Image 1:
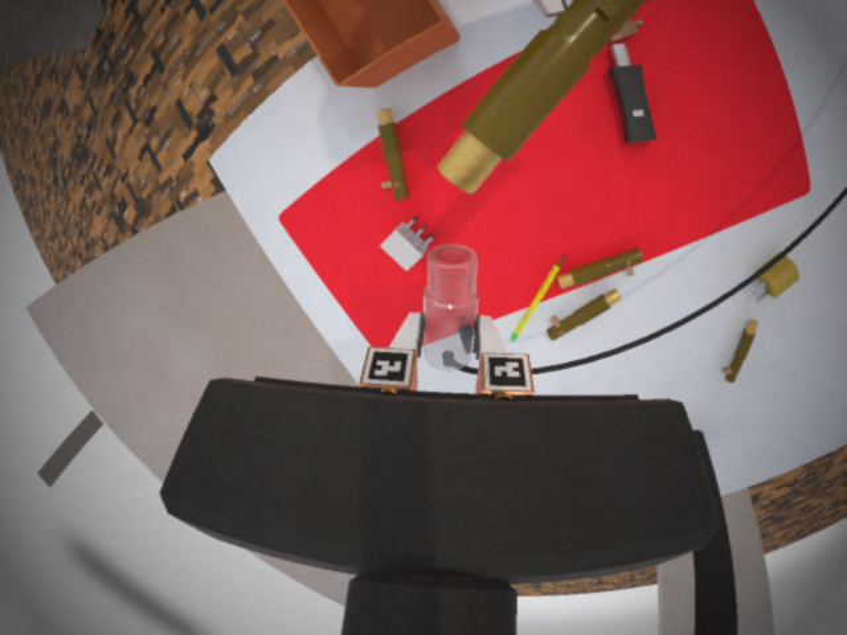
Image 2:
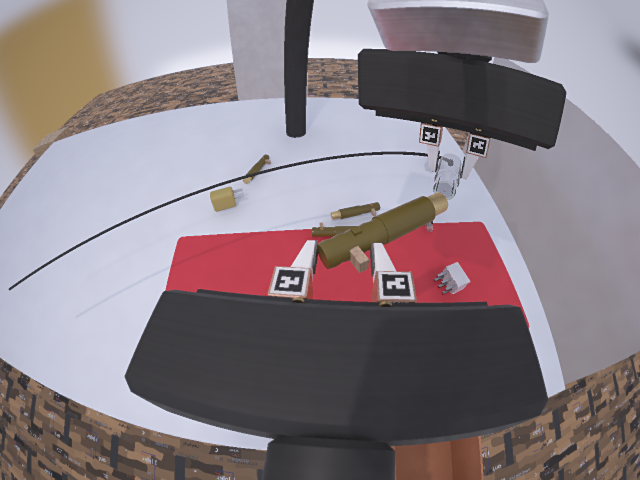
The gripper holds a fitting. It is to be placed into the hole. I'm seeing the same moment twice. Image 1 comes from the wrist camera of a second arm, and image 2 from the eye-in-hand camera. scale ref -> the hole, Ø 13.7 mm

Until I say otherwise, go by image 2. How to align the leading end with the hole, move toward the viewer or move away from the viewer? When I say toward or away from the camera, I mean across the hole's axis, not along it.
away
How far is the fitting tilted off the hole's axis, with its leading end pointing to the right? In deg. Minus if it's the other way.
35
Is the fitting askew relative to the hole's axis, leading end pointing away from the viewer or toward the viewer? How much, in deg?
toward, 3°
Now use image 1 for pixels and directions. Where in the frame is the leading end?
(455, 180)
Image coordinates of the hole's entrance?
(452, 254)
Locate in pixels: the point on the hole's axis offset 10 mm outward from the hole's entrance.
(453, 229)
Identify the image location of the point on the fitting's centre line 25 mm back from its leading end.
(508, 115)
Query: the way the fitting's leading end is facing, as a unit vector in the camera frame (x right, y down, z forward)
[-0.57, 0.63, 0.53]
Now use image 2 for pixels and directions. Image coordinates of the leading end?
(441, 201)
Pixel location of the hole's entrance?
(444, 190)
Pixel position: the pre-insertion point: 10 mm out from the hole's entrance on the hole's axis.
(442, 197)
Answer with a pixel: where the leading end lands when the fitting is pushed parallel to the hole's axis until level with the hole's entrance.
(446, 180)
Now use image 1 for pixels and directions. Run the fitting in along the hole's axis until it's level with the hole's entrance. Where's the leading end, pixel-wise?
(452, 268)
